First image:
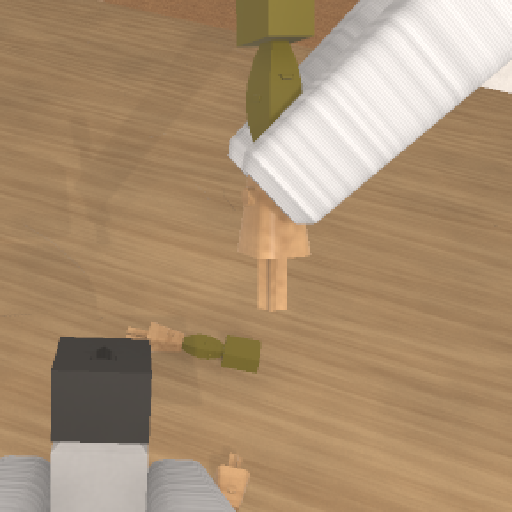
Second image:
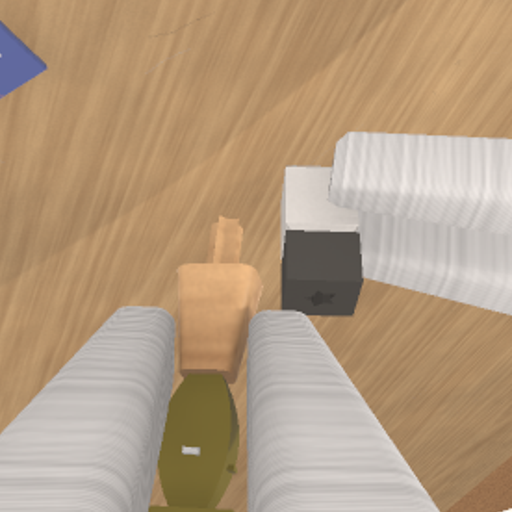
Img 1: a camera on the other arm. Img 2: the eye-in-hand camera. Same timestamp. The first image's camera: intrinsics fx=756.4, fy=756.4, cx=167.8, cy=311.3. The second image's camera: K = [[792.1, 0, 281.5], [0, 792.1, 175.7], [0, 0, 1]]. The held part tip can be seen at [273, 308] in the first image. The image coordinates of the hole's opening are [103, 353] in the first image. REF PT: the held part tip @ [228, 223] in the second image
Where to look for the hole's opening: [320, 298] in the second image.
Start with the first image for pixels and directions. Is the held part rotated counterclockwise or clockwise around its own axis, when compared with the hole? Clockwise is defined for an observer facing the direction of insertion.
Counterclockwise

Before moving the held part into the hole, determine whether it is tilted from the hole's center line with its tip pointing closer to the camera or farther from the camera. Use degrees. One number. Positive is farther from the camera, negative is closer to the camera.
-4

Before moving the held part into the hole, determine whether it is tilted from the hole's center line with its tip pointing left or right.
Right

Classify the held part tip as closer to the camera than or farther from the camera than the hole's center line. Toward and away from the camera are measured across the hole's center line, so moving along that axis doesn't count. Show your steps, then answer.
The first image: tip at [273, 308], hole at [103, 353]
The second image: tip at [228, 223], hole at [320, 298]
Let g be the gap along the axis, d the offset away from the first image's camera, and s the offset to the right in the first image
s ≈ 22.5 mm
In the first image it looks 7.1 mm out along the axis: 0.94 g + 0.35 d - 0.04 s = 7.1
In the second image it looks -12.2 mm across the axis (right is positive): -0.97 d + 0.23 s = -12.2
Solving: g = 1.8 mm, d = 17.9 mm
Answer: Farther
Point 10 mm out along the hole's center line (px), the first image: [105, 276]
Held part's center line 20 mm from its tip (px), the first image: [273, 169]
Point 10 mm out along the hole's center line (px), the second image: [323, 355]
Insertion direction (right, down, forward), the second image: [0.00, -0.79, 0.61]
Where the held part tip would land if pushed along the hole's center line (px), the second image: [228, 210]
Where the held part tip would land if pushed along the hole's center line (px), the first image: [271, 322]
